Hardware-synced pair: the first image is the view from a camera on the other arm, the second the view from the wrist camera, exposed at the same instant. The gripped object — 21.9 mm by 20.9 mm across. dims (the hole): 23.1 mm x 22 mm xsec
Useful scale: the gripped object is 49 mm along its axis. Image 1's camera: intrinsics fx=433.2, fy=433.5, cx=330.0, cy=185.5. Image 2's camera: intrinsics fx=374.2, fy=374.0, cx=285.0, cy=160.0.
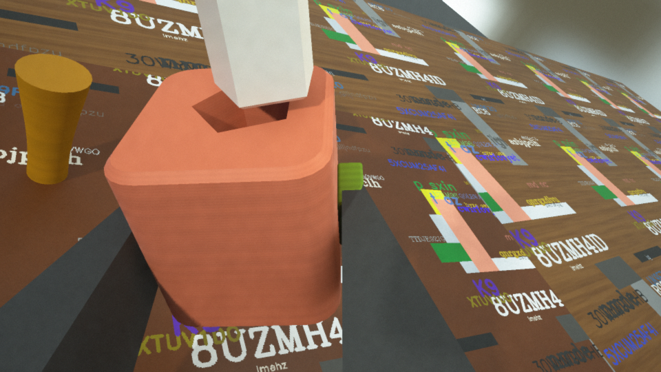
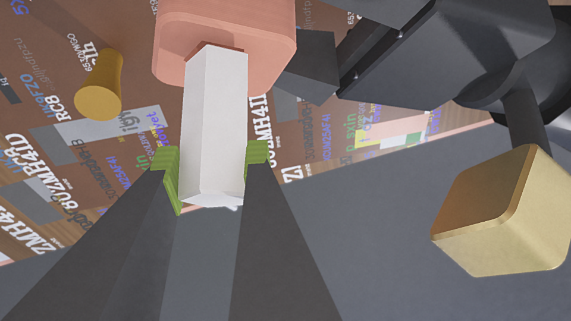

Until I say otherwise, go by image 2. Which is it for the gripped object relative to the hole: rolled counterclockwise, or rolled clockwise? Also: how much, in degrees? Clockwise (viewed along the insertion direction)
3.0° clockwise
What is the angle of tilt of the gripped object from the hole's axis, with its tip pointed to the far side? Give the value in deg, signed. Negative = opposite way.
0.0
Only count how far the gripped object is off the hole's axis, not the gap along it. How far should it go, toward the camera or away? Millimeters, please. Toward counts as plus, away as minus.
-5.5 mm
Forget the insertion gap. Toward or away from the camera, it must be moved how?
Away from the camera
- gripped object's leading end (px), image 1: [267, 86]
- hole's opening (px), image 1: [245, 104]
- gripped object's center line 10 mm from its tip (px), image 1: [260, 40]
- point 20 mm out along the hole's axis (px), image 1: [227, 11]
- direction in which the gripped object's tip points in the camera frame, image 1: [0.05, 0.77, 0.63]
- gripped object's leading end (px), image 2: [220, 62]
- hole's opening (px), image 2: [217, 60]
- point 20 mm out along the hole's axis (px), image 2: [215, 111]
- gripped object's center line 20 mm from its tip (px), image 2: [218, 115]
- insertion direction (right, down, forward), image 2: [-0.02, -0.95, 0.31]
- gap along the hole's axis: 4.0 mm
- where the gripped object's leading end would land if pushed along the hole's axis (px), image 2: [220, 51]
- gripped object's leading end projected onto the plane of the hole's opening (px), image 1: [270, 103]
